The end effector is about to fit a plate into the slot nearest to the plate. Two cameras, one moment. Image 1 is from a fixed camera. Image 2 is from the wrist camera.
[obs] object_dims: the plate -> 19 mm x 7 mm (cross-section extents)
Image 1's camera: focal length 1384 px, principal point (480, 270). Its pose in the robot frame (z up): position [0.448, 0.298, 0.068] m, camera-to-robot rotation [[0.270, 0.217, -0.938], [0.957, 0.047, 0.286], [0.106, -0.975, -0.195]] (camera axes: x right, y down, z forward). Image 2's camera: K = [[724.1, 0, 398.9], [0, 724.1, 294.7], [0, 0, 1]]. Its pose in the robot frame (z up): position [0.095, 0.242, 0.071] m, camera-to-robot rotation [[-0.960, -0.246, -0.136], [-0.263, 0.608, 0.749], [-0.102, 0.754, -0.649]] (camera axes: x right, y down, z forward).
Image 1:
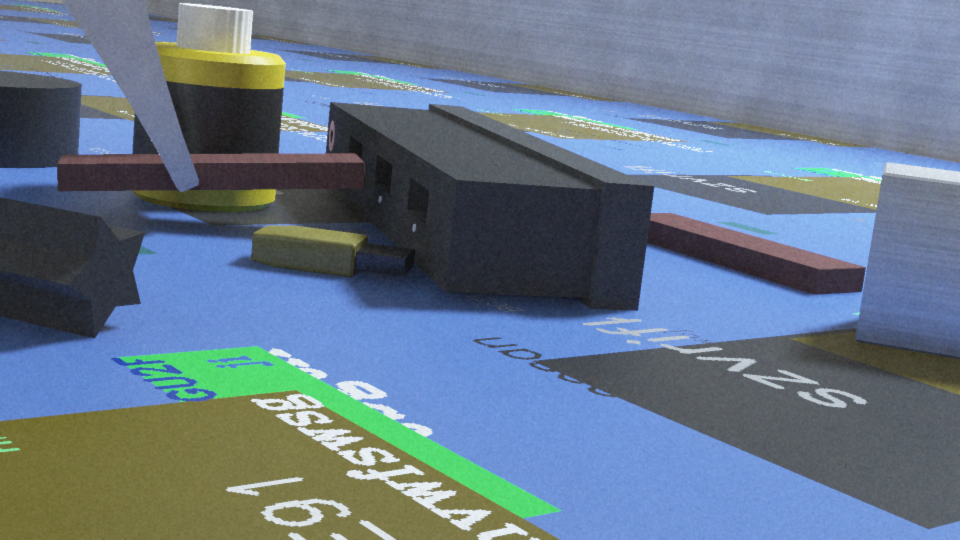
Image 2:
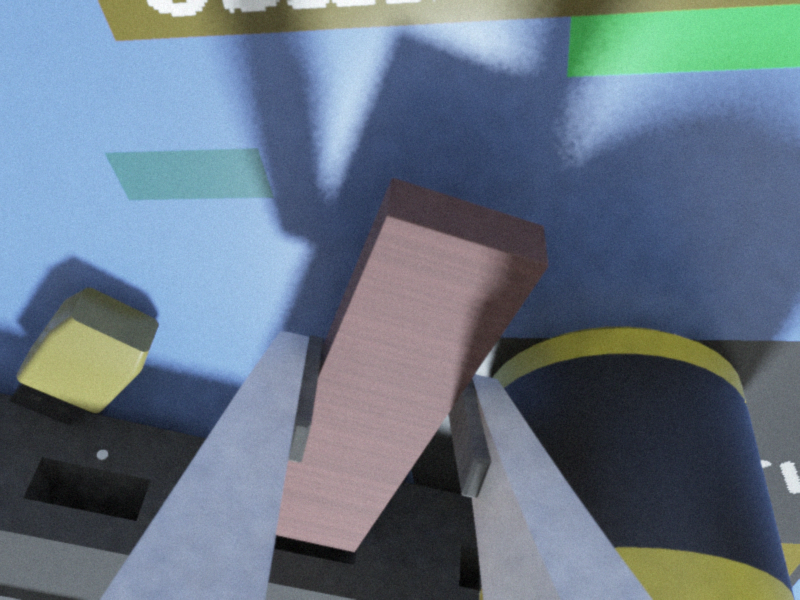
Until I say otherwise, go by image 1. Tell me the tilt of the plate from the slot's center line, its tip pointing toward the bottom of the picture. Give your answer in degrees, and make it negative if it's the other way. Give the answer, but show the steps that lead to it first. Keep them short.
Tip at (360, 170)
50 mm back along its center line: (170, 171)
If it were straight, that would be at (171, 157)
The difference has a component of 14.3 px toward the bottom of the picture
At about 3.84 px/mm, that's 14.3 / 3.84 = 3.7 mm
Its rear end leans asin(3.7 / 50) = 4° that way, so its tip points toward the top of the picture
=> -4
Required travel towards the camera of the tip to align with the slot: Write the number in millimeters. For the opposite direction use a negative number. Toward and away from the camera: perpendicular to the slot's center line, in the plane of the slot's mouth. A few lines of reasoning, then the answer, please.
Image 1: tip at (360, 170), slot at (383, 174)
Image 2: tip at (307, 523), slot at (306, 533)
Let g be the gap along the axis, d the offset away from image 1's camera, and s the offset downward in image 1
s ≈ -0.6 mm
In image 1 it looks 6.3 mm out along the axis: 0.98 g + 0.22 d = 6.3
In image 2 it looks -0.7 mm across the axis (right is positive): 0.93 d - 0.37 s = -0.7
Solving: g = 6.7 mm, d = -1.0 mm
=> -1.0
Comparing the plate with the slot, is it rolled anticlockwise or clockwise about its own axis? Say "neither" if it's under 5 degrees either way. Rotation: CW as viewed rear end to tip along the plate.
neither
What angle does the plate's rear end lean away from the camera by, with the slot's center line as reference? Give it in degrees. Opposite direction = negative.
4
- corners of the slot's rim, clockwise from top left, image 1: (377, 154), (392, 165), (389, 195), (374, 183)
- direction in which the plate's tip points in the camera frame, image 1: [0.98, -0.02, 0.22]
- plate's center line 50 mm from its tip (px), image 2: (392, 366)
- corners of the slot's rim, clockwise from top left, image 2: (259, 502), (360, 524), (354, 565), (249, 544)
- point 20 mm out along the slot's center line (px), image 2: (325, 492)
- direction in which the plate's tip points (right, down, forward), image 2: [-0.32, 0.65, 0.68]
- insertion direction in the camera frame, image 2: [-0.26, 0.61, 0.75]
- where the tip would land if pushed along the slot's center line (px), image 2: (301, 536)
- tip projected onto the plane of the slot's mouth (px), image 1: (384, 172)
